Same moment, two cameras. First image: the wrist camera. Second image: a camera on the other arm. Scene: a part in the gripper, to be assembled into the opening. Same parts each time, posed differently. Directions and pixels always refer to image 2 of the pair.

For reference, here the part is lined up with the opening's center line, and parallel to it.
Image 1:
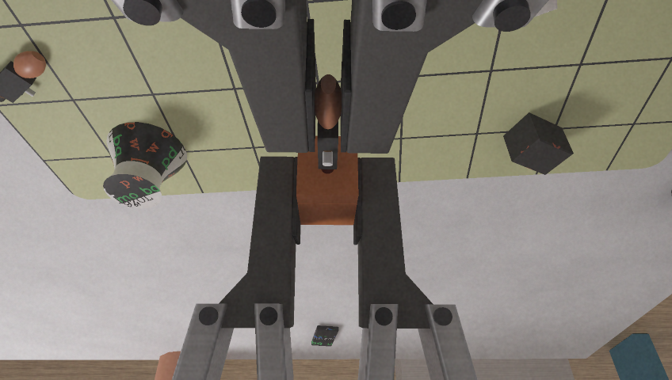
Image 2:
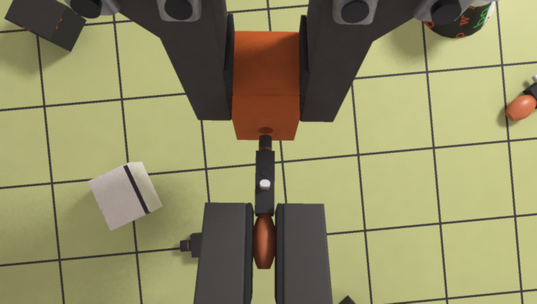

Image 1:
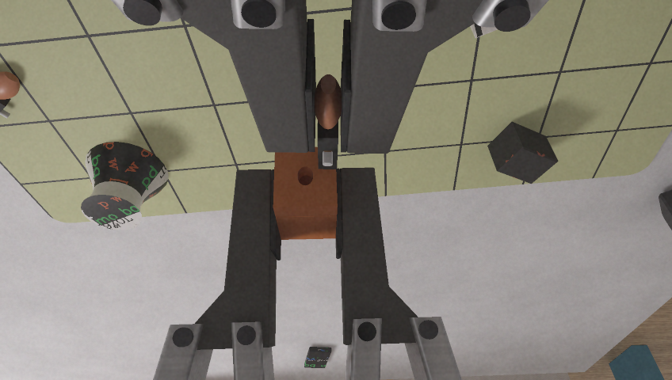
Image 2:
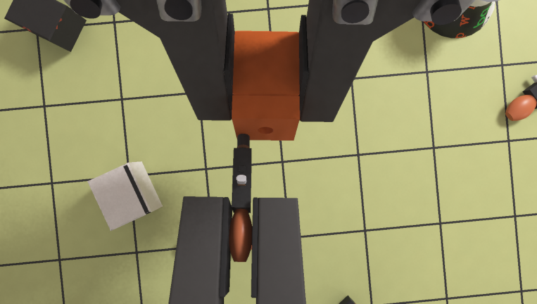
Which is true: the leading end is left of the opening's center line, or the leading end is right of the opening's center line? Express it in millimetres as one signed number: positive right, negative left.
-5.8

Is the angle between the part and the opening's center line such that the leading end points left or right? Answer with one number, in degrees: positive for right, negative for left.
-0.1

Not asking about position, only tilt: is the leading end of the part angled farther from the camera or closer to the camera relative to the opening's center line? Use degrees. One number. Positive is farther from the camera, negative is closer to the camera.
2.6

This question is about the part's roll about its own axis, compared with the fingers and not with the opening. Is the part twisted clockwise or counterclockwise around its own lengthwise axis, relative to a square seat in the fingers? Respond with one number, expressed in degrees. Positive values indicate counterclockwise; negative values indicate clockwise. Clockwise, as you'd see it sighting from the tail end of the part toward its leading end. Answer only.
0.0

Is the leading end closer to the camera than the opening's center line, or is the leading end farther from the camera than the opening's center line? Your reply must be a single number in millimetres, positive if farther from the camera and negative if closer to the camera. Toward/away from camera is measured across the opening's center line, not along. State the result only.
4.2

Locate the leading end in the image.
(243, 136)

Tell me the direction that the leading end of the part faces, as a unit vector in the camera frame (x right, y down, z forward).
[0.01, -0.96, 0.29]

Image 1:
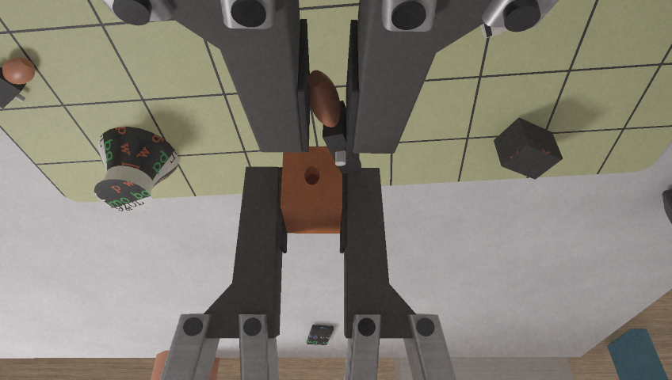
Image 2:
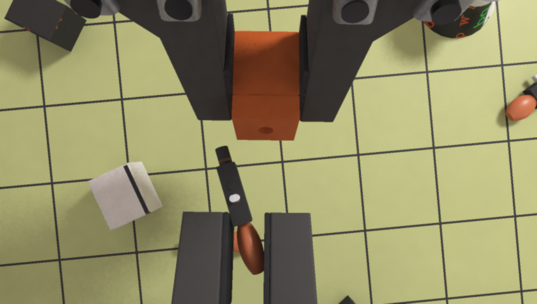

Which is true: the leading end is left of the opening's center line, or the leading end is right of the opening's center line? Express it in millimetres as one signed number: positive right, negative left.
-11.4

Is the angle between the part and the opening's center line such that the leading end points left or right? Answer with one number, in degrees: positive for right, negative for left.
-18.2

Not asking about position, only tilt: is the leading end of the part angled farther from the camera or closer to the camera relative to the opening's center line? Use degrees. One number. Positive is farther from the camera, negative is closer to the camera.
-6.8

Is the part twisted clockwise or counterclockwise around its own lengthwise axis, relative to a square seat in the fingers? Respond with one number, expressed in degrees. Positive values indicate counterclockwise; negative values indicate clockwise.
-1.2

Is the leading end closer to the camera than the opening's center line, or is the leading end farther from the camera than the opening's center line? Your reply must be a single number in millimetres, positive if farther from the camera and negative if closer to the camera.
1.0

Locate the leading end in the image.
(221, 147)

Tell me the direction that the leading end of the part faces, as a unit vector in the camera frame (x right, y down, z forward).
[-0.29, -0.95, 0.10]

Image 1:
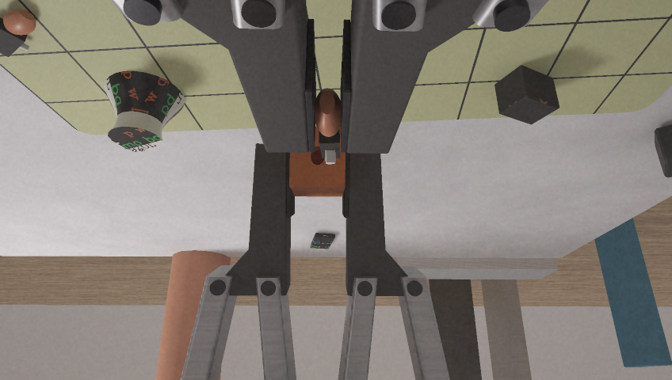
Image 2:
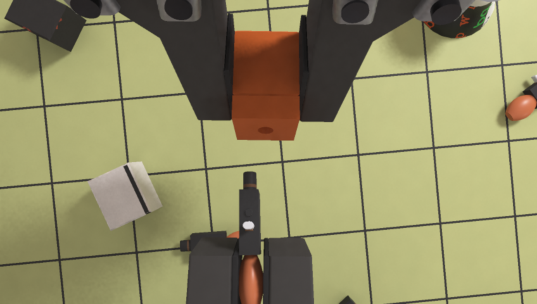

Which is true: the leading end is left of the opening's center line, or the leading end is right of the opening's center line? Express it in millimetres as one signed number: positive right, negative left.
-3.9

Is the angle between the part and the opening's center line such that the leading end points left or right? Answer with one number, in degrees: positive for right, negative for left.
-2.0

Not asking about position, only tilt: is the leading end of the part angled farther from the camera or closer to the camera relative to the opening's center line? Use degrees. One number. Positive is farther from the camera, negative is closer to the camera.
-0.1

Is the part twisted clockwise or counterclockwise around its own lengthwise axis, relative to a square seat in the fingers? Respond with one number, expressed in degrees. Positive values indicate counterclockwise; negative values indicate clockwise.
1.6

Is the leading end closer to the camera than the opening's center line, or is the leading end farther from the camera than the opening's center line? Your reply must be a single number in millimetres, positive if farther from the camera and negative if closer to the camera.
0.4

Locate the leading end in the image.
(249, 173)

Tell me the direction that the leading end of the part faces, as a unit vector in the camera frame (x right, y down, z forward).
[-0.03, -0.97, 0.24]
